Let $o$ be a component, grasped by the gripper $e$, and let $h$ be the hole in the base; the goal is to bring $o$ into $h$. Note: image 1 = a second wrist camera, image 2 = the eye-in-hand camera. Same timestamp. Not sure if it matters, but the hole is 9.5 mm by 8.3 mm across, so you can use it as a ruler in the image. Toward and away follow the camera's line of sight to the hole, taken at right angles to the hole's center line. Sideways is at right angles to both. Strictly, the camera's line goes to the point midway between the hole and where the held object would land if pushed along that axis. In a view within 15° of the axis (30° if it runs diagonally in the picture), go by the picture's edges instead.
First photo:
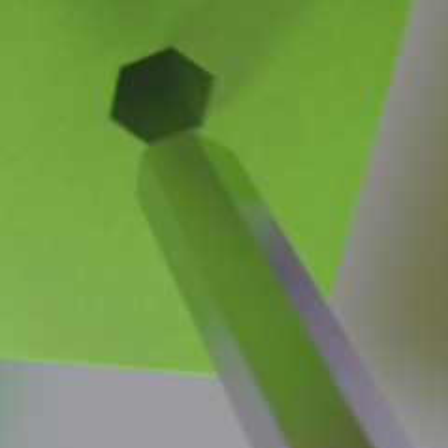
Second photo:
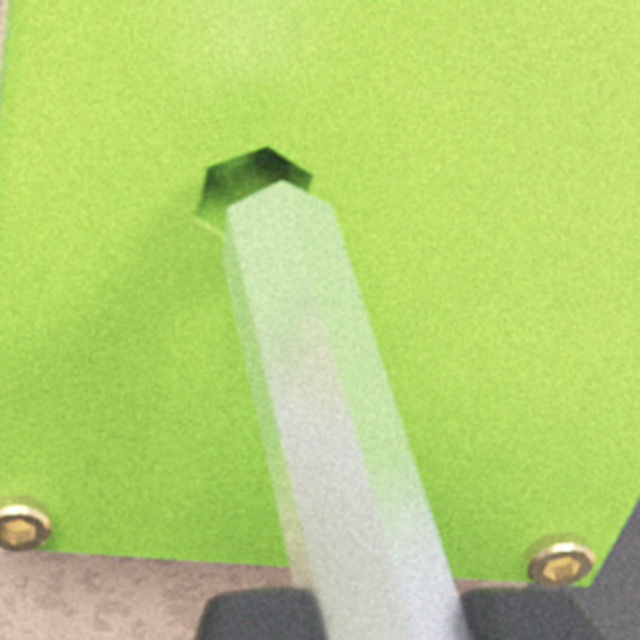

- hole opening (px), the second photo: (254, 198)
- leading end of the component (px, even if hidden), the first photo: (182, 170)
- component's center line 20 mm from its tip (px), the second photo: (322, 403)
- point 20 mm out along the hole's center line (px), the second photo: (283, 374)
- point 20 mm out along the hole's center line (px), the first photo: (250, 215)

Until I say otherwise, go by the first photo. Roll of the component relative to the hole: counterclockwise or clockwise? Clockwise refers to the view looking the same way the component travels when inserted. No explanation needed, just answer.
counterclockwise

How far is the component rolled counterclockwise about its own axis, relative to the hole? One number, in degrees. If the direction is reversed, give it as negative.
6
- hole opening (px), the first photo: (161, 96)

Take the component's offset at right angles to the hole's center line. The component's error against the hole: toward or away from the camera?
Away

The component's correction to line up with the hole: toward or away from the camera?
Toward

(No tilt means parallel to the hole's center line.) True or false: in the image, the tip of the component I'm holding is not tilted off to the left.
True
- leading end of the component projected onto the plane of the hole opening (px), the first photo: (153, 127)

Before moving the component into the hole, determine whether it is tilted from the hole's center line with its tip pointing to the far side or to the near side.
near side

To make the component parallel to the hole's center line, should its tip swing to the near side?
no
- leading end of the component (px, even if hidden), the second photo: (275, 228)
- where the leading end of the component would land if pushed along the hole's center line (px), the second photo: (264, 165)
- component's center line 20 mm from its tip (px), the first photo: (267, 330)
